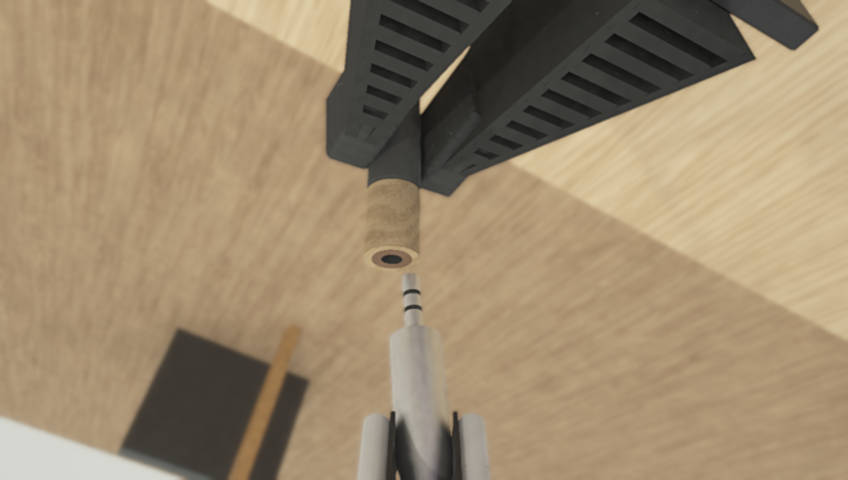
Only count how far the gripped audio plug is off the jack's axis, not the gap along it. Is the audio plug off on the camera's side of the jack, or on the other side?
the other side
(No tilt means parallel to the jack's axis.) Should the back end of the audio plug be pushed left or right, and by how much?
Left, 4°
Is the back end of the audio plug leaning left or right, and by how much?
Right, 4°
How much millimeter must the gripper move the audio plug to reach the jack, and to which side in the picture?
3.7 mm to the left
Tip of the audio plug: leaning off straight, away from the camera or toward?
Away
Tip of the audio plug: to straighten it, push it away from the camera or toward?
Toward
